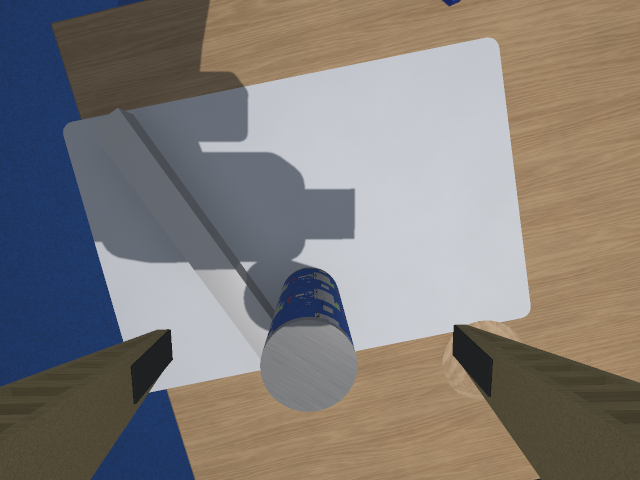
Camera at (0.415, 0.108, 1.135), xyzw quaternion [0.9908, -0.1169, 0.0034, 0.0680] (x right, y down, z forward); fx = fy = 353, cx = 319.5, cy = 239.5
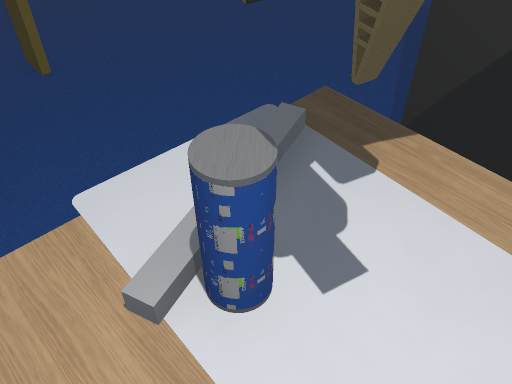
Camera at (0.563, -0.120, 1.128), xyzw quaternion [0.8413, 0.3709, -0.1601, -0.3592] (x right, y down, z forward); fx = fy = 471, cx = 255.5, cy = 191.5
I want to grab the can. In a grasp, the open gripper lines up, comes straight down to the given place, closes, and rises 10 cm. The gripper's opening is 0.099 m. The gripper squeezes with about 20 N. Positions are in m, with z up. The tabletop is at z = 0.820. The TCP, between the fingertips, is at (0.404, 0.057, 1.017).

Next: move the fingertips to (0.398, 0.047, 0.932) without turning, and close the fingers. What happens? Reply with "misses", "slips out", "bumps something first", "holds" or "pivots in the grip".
slips out
